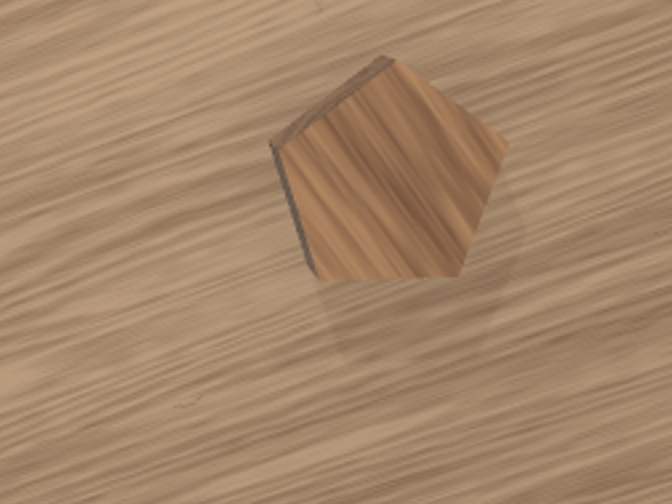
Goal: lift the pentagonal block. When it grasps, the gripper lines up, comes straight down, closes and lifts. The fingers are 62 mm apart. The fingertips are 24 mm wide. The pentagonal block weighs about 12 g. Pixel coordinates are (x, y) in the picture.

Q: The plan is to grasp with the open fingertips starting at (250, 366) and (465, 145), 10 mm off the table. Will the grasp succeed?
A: No
